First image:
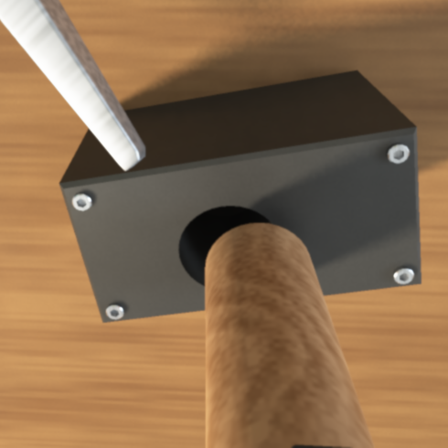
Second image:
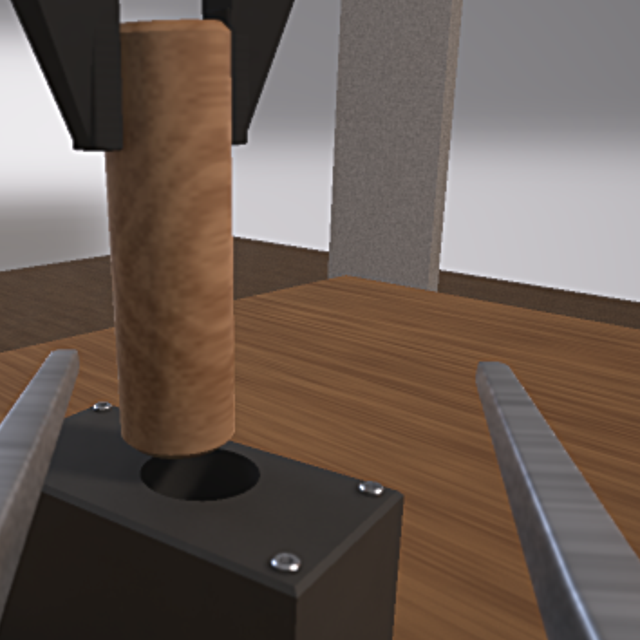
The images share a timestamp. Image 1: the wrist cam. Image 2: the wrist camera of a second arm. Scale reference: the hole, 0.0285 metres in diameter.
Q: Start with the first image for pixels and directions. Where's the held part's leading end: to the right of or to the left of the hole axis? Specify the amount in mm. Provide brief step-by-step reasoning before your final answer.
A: Tip at [257, 264], hole at [229, 250]
Gap along the axis ≈ 7.2 mm
Pushed straight in, it lands at [254, 248]
Its miss has a component of 24.8 px to the right
Scale that way ≈ 3.64 px/mm
Offset = 24.8 / 3.64 = 6.8 mm
Answer: 6.8 mm right

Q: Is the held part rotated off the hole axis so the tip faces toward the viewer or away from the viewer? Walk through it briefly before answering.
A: If it were straight, the held part would be seen about 37° from end-on
It's seen about 35° from end-on
Its rear end leans 37 - 35 = 2° toward the viewer, so its tip points away from the viewer
Answer: Away

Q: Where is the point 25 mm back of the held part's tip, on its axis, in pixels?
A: [268, 332]

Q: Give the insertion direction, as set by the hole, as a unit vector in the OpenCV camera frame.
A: [0.05, -0.37, 0.93]

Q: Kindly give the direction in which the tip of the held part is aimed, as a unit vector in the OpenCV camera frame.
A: [0.06, -0.33, 0.94]

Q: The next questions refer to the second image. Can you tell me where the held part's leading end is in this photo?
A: [178, 436]

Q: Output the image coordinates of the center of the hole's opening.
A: [199, 472]

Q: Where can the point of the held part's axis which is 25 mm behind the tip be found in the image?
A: [174, 337]

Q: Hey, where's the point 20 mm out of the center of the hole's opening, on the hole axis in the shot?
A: [199, 392]

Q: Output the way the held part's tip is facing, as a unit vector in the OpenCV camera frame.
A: [0.03, 0.95, 0.31]

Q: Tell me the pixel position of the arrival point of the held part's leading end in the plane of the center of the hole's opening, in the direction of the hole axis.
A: [178, 463]

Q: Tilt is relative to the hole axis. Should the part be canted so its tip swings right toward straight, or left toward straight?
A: Left

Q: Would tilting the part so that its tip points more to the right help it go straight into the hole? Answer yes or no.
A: no
